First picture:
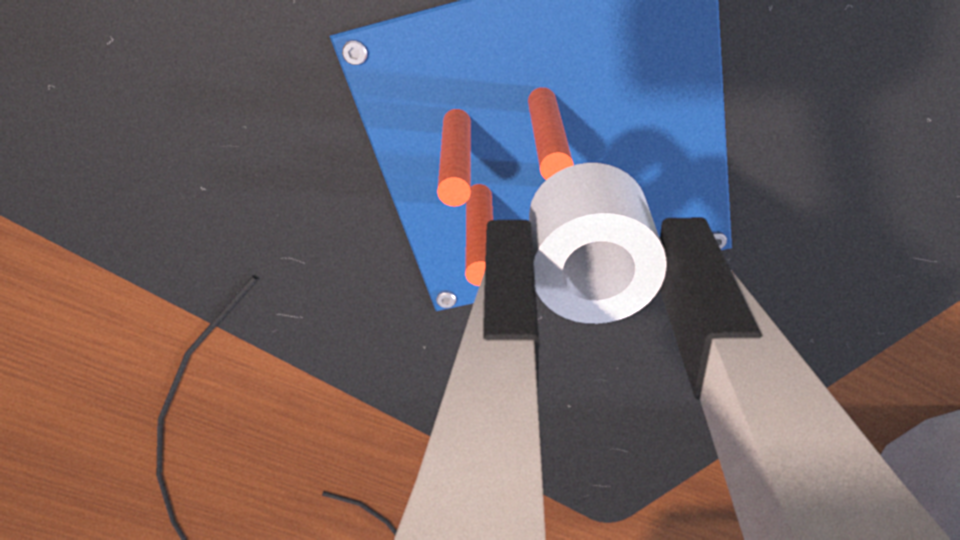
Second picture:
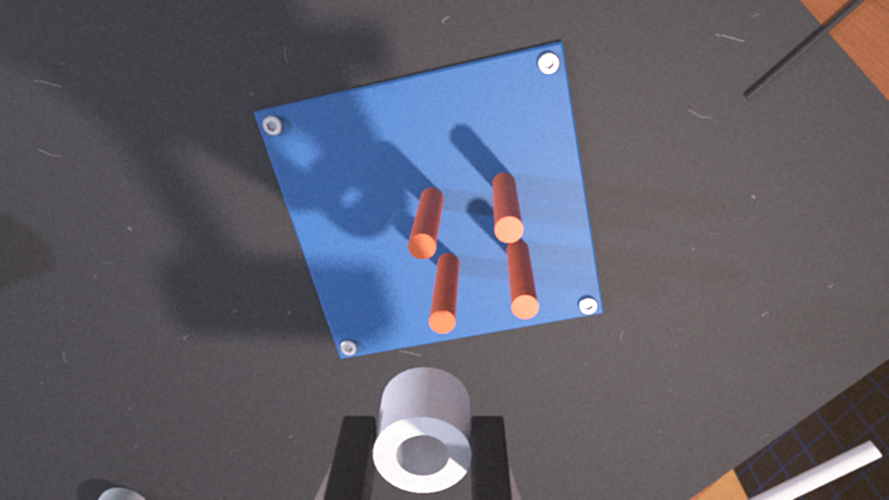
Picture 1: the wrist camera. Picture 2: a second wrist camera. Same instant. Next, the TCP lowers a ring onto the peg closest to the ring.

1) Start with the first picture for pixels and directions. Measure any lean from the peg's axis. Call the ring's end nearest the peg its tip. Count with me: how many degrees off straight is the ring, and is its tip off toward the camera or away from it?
2 degrees, away from the camera.

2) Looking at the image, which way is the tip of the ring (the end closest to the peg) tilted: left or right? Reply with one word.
right

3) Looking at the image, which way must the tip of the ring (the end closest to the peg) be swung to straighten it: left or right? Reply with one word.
left

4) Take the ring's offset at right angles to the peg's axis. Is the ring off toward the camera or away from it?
toward

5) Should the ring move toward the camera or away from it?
away

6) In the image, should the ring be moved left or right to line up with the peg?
Left
